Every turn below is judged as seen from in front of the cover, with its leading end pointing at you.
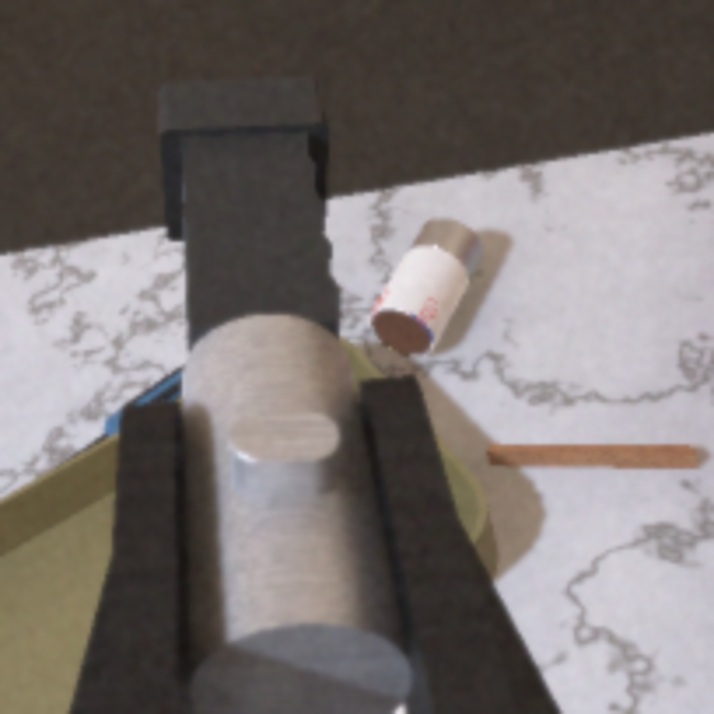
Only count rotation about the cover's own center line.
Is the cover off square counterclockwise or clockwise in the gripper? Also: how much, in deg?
Counterclockwise, 4.6°
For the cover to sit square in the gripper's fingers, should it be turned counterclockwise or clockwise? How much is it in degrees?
Clockwise, 4.6°
